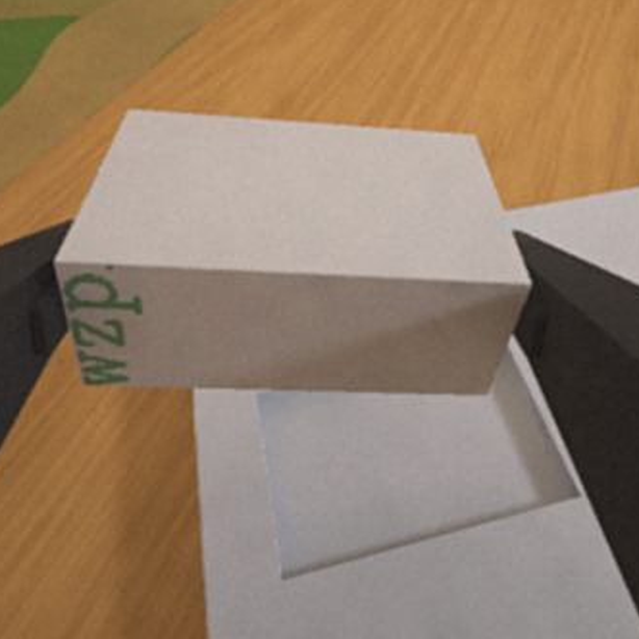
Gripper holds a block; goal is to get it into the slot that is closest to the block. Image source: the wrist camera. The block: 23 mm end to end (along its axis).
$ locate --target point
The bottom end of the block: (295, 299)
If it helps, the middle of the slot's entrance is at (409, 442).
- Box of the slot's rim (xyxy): [255, 338, 581, 580]
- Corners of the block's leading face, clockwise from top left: (140, 220), (447, 237), (487, 396), (82, 385)
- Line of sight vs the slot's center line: 24°
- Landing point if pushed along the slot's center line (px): (306, 419)
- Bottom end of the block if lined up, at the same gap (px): (427, 324)

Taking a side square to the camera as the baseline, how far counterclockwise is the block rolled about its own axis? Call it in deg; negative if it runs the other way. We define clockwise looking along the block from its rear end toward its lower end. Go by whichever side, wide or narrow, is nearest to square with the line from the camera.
2

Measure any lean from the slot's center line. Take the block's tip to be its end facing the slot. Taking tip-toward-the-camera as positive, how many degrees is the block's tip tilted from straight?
7 degrees

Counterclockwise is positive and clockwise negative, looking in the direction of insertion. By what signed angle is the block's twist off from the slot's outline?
-12°

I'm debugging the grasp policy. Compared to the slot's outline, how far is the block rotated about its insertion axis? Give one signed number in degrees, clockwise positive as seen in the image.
12°

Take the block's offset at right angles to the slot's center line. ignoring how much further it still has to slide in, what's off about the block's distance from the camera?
it's too far

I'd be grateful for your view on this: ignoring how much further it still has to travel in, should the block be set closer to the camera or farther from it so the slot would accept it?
closer
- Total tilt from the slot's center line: 9°
